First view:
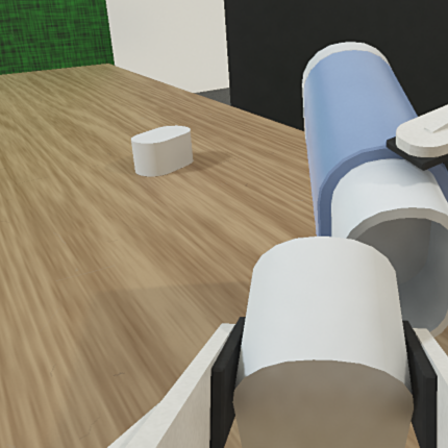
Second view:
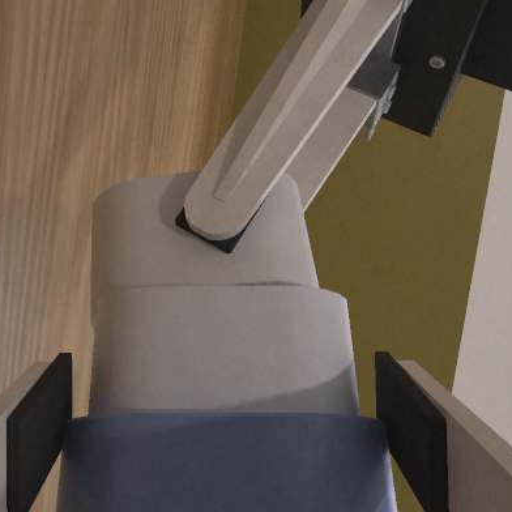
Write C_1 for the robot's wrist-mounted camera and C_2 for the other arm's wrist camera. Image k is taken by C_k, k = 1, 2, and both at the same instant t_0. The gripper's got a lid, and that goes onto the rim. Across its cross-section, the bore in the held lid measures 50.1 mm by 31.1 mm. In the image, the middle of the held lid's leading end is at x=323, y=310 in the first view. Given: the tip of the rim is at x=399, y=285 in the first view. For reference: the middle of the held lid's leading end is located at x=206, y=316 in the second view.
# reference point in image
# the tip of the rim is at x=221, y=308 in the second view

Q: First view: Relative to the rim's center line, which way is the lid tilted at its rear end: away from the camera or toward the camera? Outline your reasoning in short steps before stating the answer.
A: If it were straight, the lid would be seen about 49° from end-on
It's seen about 54° from end-on
Its rear end leans 54 - 49 = 5° away from the camera, so its leading end points toward the camera
Answer: Away
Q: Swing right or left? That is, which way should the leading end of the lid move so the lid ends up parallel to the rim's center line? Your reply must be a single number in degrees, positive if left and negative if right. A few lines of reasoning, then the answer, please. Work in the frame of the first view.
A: Leading end at x=323, y=310
20 mm back along its center line: x=322, y=389
If it were straight, that would be at x=331, y=384
The difference has a component of 9.9 px left
At about 4.62 px/mm, that's 9.9 / 4.62 = 2.1 mm
Its rear end leans asin(2.1 / 20) = 6° that way, so its leading end points right
Answer: 6
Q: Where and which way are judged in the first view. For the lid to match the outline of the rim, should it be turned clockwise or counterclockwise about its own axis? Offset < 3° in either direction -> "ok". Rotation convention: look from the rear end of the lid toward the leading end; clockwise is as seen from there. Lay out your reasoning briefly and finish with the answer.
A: Across its leading end, its midline runs from x=255, y=309 to x=392, y=312
Matched to the rim, that would run from x=255, y=310 to x=392, y=311
So it's rolled about 2° clockwise
Answer: ok
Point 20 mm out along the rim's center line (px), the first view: x=420, y=354
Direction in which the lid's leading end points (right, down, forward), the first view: [0.04, -0.59, 0.81]
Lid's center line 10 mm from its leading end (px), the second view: x=202, y=276
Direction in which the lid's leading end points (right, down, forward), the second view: [0.08, 0.80, -0.59]
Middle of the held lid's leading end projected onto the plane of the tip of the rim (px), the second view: x=207, y=331
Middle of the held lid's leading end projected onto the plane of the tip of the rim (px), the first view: x=322, y=300
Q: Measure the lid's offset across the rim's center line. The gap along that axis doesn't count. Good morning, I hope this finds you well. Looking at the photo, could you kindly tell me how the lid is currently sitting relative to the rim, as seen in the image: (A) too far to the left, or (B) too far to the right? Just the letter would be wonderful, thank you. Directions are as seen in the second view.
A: A
